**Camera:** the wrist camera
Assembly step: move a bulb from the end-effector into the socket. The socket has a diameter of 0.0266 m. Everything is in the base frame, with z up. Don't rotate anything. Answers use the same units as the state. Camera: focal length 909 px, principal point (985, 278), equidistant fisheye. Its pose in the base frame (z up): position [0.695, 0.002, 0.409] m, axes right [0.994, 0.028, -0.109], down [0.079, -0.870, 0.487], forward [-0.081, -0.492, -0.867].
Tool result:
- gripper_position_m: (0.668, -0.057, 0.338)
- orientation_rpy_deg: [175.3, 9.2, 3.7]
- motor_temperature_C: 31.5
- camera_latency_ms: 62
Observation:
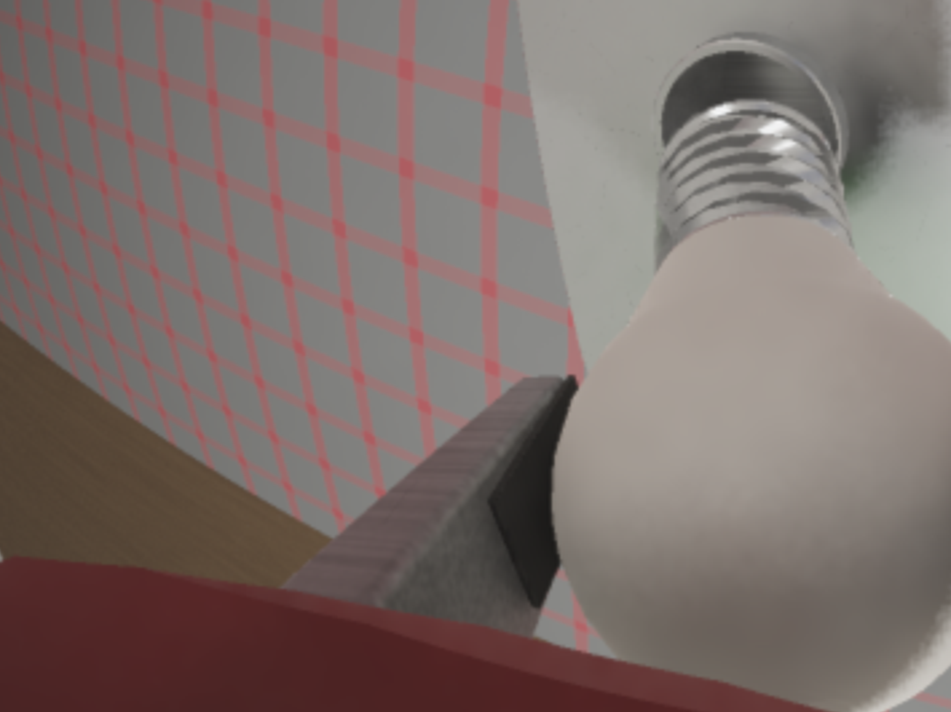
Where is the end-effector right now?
(0.668, -0.057, 0.338)
